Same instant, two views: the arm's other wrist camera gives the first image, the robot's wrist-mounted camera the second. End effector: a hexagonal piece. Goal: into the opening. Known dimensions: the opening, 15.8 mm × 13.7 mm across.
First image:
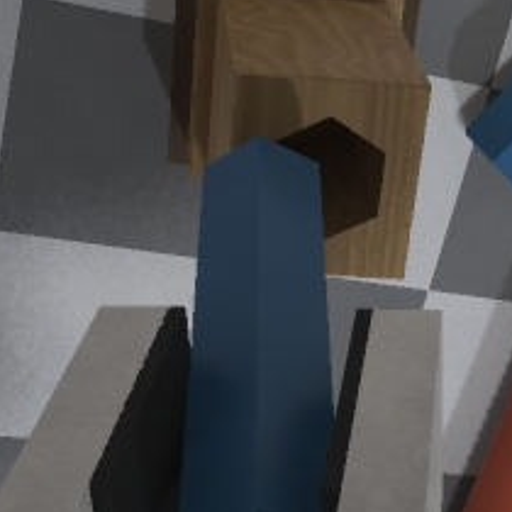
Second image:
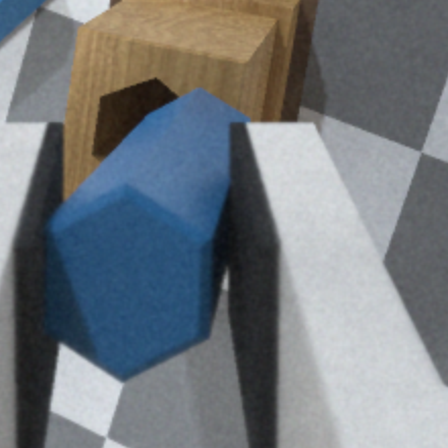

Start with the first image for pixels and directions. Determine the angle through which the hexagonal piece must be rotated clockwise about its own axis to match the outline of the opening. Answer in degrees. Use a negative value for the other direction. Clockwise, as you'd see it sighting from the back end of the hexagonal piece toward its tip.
9
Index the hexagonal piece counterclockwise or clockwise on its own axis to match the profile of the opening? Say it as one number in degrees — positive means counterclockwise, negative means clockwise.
-9
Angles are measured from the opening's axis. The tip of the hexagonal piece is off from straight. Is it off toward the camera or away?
toward
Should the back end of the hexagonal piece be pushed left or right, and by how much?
Right, 6°
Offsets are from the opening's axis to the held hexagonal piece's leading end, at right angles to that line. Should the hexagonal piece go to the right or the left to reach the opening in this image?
The right
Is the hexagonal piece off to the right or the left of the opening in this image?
The left
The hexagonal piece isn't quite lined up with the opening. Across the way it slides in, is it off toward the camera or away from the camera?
toward
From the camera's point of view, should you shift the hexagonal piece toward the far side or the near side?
The far side
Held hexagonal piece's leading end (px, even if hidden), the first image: [263, 191]
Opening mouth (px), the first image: [324, 181]
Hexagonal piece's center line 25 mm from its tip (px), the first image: [263, 311]
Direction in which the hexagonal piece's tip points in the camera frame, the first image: [-0.10, -0.62, 0.78]
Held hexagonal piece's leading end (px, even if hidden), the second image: [198, 145]
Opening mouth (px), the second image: [146, 136]
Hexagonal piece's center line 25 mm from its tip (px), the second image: [178, 183]
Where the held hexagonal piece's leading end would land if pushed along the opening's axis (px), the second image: [201, 141]
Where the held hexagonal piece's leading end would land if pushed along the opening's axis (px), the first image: [262, 184]
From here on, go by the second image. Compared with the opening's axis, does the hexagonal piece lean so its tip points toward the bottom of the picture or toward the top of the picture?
Down
